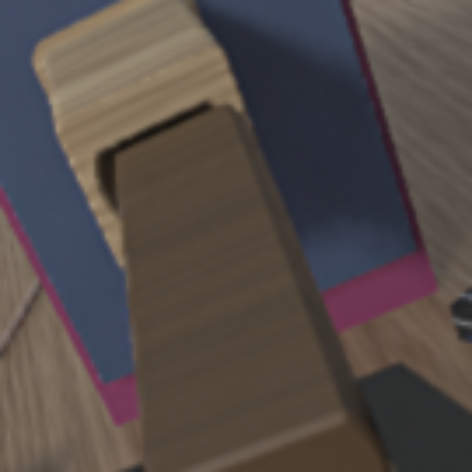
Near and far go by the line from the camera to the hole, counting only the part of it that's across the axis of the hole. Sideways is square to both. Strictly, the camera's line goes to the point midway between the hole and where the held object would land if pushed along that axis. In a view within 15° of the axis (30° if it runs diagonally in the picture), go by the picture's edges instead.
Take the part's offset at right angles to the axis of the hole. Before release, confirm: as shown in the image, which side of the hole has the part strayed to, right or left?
Right

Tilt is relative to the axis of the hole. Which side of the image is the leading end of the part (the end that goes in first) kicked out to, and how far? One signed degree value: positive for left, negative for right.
-4°

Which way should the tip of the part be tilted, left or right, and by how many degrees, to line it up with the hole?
Left, 4 degrees
